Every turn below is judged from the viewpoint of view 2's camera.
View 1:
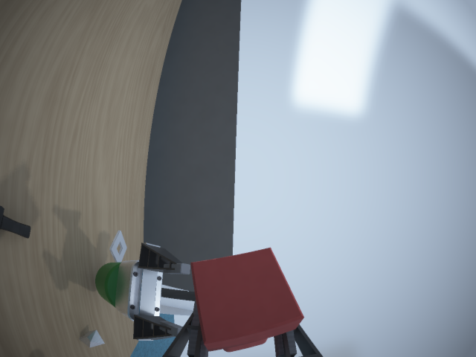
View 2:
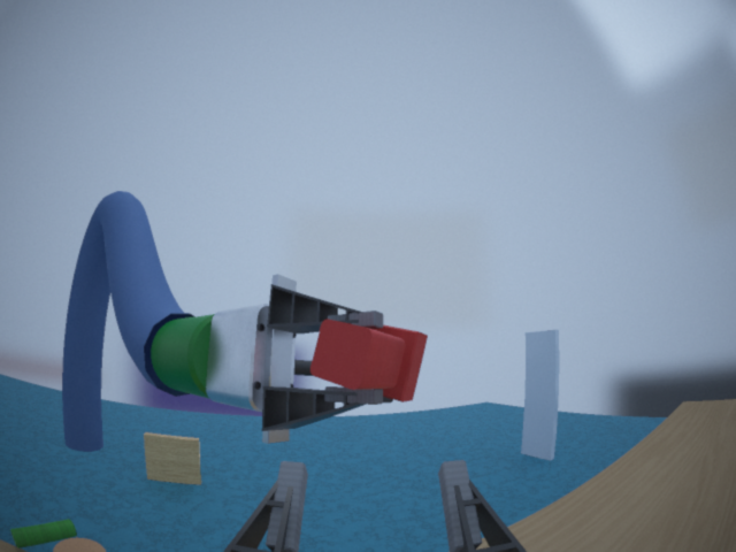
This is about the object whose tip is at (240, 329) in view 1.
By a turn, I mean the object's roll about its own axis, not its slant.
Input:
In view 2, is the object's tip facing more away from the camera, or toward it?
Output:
Toward
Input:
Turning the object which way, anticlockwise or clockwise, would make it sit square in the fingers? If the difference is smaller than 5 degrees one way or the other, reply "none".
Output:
Anticlockwise
